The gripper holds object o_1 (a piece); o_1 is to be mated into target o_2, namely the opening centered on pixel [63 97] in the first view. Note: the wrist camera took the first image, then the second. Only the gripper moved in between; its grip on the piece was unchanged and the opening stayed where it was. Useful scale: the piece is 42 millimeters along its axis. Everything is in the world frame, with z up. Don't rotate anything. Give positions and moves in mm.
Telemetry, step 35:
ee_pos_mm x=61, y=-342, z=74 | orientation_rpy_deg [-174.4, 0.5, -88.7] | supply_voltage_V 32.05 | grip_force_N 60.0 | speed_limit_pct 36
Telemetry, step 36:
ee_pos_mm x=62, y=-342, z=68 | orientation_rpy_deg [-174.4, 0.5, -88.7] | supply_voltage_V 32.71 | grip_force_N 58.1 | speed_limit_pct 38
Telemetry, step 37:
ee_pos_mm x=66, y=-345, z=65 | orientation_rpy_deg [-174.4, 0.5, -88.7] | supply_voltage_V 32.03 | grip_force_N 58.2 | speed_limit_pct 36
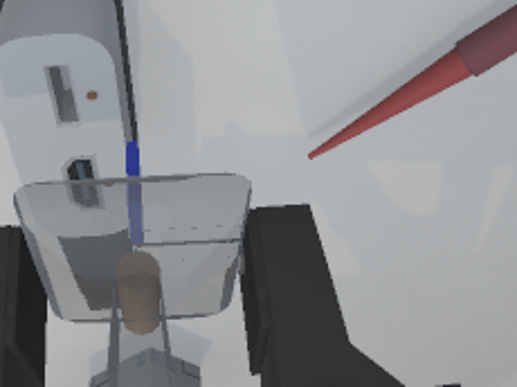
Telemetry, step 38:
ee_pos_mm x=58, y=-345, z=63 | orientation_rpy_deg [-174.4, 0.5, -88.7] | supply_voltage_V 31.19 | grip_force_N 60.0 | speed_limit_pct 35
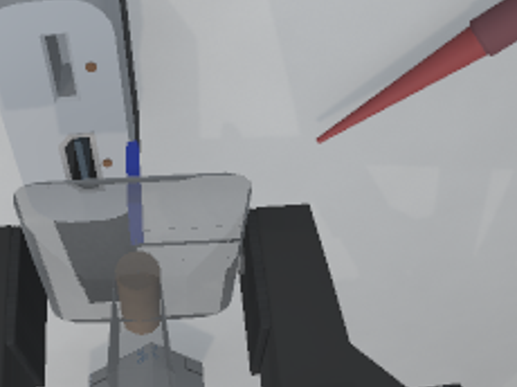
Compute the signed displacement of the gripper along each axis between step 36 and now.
x=-4, y=-3, z=-5

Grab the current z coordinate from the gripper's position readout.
63
